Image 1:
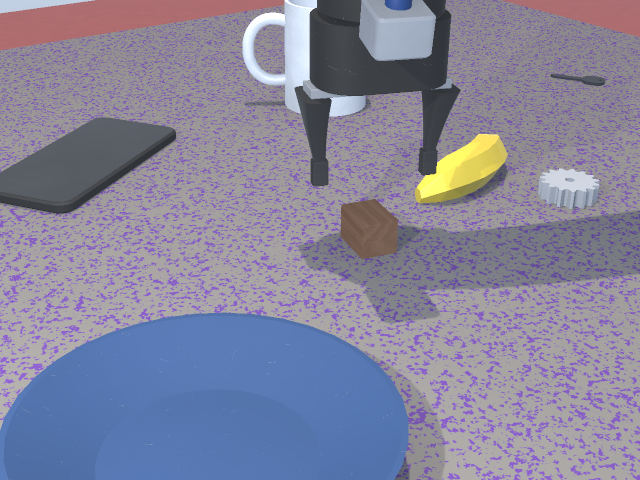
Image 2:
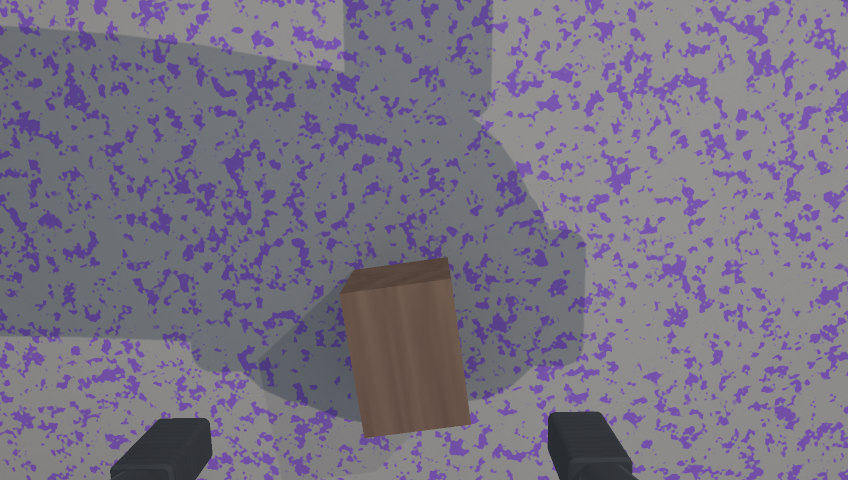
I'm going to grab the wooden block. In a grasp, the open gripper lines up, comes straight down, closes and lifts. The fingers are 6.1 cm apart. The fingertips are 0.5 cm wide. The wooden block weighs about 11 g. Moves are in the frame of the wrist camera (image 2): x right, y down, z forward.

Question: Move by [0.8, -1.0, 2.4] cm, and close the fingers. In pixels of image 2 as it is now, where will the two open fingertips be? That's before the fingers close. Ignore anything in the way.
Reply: [285, 356] and [558, 351]

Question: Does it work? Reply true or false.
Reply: true

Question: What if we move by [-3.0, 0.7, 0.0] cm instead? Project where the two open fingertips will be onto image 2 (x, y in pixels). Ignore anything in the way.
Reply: [45, 477] and [379, 473]

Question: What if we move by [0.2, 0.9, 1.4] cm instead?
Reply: [249, 457] and [544, 453]
